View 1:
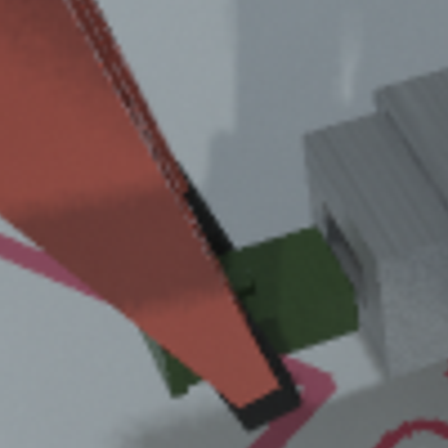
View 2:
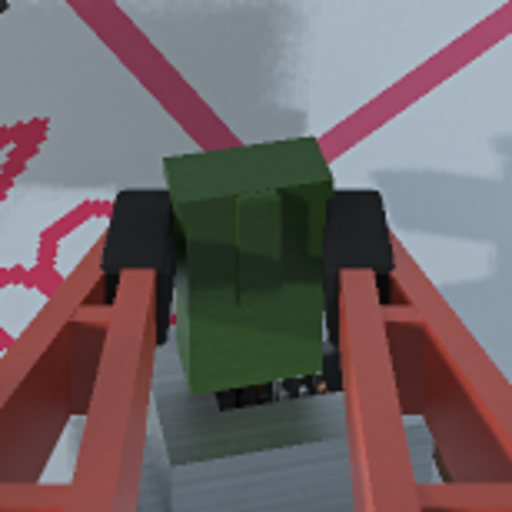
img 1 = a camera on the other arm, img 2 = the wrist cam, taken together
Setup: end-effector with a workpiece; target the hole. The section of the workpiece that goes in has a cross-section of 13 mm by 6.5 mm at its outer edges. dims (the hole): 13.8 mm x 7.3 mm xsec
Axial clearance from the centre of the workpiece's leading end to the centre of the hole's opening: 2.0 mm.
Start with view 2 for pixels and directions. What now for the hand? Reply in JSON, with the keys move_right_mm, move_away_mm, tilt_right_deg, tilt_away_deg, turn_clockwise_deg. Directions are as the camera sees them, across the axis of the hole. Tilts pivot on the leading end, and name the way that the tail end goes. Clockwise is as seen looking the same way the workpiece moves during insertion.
{"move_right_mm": 3.1, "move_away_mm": 0.7, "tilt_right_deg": 0, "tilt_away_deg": 0, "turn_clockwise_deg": 1}
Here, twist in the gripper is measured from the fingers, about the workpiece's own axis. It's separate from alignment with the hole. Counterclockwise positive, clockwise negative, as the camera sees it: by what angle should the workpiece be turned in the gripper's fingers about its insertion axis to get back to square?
-14°
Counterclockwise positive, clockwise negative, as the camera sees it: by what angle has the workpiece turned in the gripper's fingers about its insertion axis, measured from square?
14°
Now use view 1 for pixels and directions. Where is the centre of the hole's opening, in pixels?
[345, 255]
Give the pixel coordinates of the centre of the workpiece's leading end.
[339, 276]
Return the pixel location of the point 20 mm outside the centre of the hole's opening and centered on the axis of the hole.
[183, 306]
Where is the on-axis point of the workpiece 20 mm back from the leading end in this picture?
[175, 329]
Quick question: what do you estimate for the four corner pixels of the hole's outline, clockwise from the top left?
[322, 199], [363, 268], [368, 312], [327, 243]
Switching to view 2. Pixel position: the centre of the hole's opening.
[281, 374]
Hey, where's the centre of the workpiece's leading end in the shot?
[249, 363]
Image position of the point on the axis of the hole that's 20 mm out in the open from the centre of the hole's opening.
[282, 207]
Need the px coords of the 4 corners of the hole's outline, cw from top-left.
[205, 359], [338, 338], [358, 388], [220, 411]
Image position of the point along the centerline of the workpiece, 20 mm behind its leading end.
[248, 196]
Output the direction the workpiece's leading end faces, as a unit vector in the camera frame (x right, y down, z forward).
[0.00, 0.90, 0.45]
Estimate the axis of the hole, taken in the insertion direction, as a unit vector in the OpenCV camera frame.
[0.00, 0.90, 0.44]
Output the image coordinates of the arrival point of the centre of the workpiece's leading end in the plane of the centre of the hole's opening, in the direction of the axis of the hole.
[249, 378]
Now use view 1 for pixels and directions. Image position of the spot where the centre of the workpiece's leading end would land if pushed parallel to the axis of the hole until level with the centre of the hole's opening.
[354, 271]
